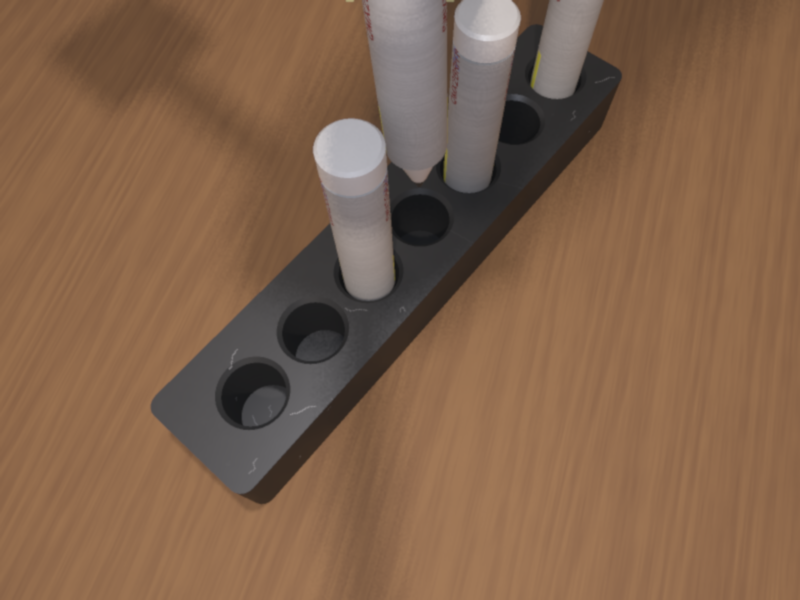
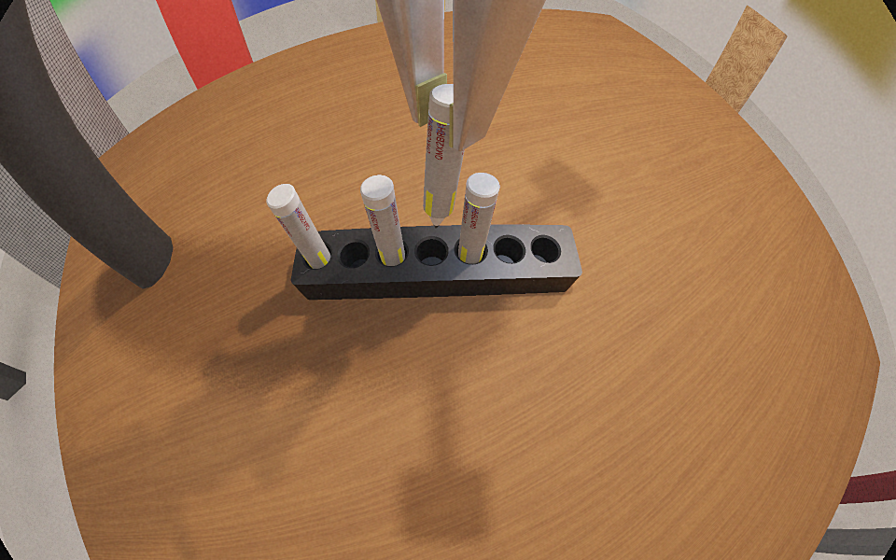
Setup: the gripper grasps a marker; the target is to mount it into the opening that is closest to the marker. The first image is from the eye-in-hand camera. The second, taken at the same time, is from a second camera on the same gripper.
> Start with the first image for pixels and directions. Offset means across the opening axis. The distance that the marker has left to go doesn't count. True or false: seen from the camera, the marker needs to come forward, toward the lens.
False
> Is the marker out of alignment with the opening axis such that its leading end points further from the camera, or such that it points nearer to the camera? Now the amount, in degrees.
3° further
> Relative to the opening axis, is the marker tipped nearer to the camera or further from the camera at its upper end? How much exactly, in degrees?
3° nearer
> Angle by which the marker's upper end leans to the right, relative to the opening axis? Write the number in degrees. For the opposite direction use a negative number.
-3
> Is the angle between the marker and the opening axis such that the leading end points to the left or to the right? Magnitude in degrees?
3° right
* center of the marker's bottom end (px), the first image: [419, 184]
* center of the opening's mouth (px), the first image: [420, 216]
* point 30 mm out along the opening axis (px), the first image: [420, 170]
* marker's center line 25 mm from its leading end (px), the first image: [415, 140]
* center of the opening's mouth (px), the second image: [431, 250]
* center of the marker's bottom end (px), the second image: [436, 227]
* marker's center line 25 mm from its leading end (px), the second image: [438, 204]
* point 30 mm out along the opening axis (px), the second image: [430, 228]
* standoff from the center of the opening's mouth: 27.8 mm
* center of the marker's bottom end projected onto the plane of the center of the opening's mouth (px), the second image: [436, 247]
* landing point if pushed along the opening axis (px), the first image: [418, 226]
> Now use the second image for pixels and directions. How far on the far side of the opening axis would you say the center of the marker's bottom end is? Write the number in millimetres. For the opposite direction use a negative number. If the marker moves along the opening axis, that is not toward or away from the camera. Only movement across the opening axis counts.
2.3
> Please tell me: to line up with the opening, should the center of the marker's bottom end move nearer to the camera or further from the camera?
nearer
